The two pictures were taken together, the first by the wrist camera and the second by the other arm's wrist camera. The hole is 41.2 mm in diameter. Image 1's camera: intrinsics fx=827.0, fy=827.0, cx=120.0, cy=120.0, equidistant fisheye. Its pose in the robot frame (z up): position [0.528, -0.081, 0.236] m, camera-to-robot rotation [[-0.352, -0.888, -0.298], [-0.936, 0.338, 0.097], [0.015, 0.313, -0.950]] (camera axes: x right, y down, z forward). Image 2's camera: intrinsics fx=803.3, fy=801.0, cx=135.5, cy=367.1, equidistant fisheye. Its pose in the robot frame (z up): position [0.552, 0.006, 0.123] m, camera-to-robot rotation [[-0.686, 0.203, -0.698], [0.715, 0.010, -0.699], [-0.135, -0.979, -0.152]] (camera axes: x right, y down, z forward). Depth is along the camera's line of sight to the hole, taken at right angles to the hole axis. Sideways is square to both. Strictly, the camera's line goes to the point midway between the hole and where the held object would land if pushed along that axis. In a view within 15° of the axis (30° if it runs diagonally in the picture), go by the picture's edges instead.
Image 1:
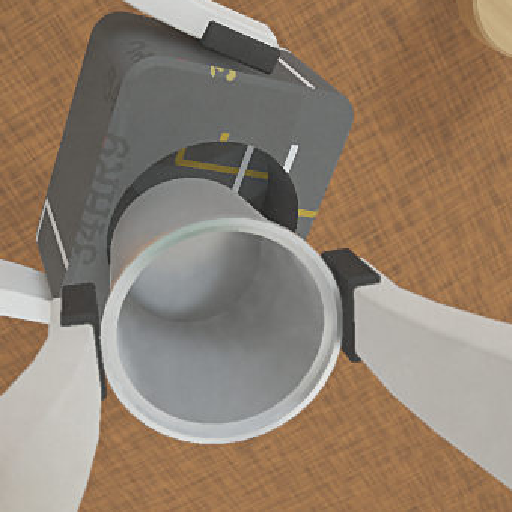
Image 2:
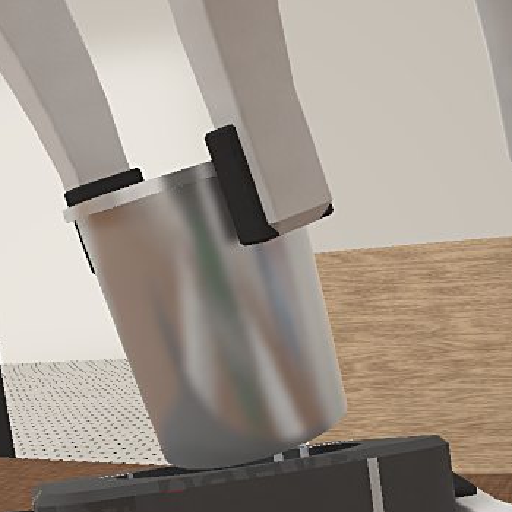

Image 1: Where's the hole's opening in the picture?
(205, 233)
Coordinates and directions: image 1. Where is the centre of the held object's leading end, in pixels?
(188, 253)
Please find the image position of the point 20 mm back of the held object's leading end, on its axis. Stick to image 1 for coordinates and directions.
(203, 287)
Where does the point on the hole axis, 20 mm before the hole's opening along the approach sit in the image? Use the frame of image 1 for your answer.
(240, 288)
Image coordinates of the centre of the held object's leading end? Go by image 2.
(254, 428)
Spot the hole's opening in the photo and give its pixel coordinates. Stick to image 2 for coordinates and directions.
(237, 461)
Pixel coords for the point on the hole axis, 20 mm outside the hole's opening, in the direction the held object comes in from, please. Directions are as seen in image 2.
(220, 341)
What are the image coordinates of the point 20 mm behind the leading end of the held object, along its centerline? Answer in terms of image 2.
(219, 309)
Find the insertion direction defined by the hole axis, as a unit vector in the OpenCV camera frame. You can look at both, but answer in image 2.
[0.13, 0.99, -0.09]
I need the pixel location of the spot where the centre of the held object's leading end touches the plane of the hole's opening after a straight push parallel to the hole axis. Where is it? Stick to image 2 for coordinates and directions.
(259, 459)
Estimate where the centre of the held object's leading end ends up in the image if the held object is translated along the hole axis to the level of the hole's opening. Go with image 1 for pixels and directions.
(180, 240)
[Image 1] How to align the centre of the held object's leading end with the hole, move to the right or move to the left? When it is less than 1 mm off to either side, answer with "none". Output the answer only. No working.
right
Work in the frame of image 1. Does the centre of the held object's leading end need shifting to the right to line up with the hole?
yes
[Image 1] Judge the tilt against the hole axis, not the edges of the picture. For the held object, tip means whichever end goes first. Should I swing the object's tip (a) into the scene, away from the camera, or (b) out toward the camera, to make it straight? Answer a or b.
b
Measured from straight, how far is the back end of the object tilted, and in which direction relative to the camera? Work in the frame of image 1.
19°, toward the camera
